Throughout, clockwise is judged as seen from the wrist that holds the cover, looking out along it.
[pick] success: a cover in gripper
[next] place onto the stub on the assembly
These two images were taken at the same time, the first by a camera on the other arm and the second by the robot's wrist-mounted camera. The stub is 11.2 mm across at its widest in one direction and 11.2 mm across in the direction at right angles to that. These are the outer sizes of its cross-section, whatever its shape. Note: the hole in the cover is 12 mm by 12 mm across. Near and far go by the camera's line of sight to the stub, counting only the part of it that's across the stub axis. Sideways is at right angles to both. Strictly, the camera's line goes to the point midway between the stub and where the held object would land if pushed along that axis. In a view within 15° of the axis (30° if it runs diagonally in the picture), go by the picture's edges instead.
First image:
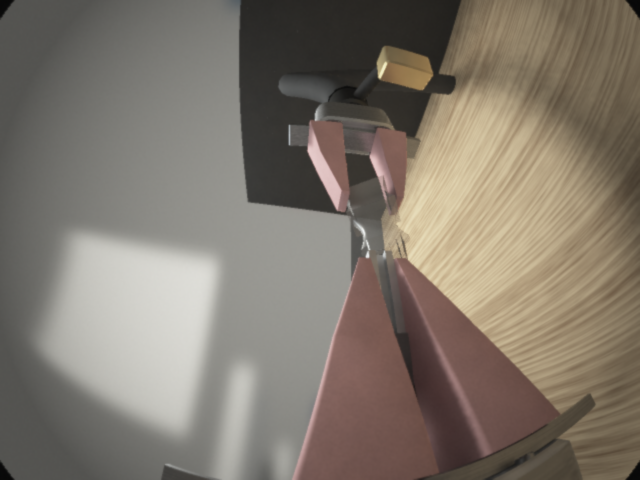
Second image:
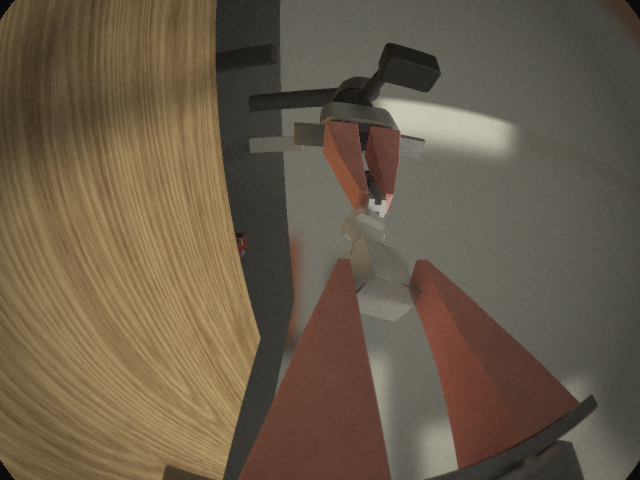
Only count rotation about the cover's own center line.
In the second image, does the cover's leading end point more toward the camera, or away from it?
Away
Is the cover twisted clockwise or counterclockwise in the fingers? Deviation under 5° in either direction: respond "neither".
Clockwise
